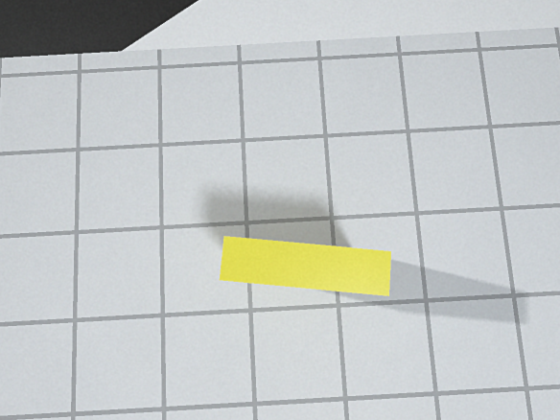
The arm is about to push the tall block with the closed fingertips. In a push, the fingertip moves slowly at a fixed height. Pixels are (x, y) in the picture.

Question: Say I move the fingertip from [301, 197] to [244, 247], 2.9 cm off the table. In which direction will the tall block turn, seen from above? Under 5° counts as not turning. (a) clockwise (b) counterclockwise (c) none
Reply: b
